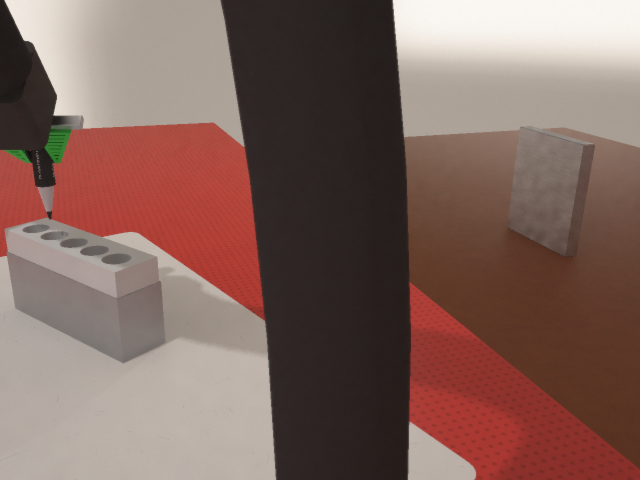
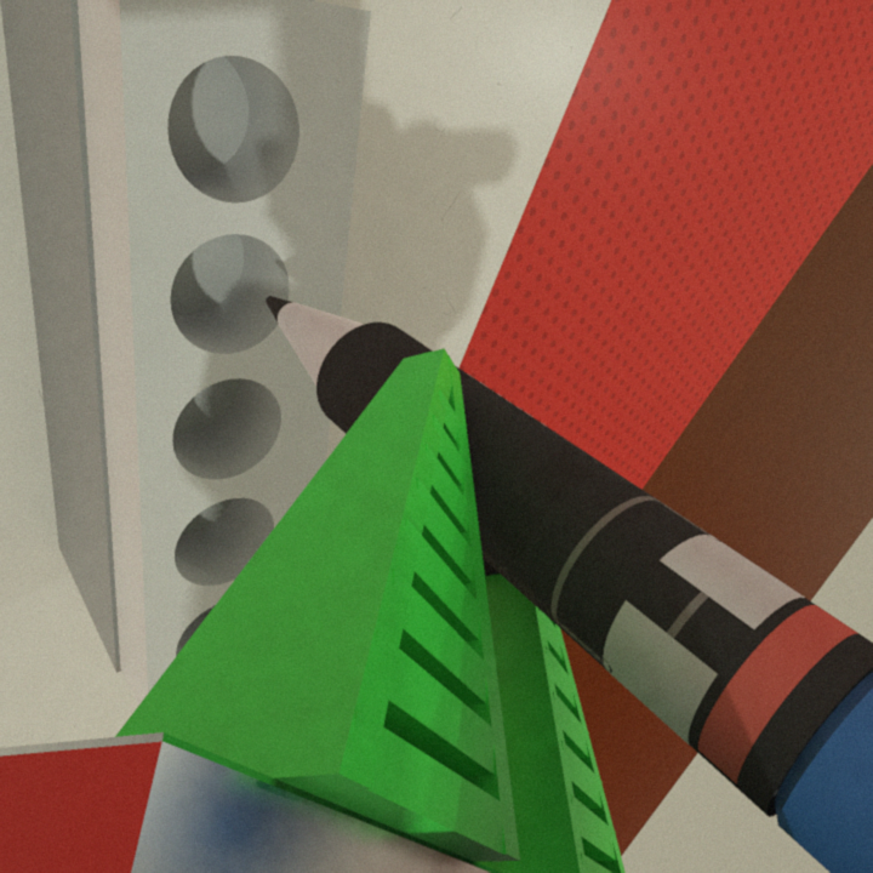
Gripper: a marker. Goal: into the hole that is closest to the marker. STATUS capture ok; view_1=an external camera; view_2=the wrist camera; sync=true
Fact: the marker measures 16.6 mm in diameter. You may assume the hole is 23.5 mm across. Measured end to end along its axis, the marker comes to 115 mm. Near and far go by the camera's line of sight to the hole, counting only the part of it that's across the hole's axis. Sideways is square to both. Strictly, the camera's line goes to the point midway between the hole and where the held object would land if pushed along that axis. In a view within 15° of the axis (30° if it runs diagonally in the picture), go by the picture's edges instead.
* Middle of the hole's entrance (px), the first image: (54,235)
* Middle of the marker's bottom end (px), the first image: (50,219)
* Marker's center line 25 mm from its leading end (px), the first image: (46,191)
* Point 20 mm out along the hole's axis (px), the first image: (51,214)
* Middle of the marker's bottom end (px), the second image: (270,300)
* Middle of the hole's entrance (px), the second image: (232,296)
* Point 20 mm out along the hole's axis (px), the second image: (281,336)
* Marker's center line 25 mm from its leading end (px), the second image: (344,357)
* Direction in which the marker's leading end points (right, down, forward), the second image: [-0.59, -0.47, 0.66]
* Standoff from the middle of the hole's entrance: 14.2 mm
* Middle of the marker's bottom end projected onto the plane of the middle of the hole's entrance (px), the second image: (235,273)
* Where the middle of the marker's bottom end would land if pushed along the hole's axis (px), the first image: (52,234)
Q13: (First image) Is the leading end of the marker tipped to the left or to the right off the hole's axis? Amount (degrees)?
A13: 0°
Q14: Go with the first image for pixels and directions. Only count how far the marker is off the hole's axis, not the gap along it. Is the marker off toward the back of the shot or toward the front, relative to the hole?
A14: Toward the back
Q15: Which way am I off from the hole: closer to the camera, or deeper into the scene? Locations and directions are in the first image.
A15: Deeper into the scene.
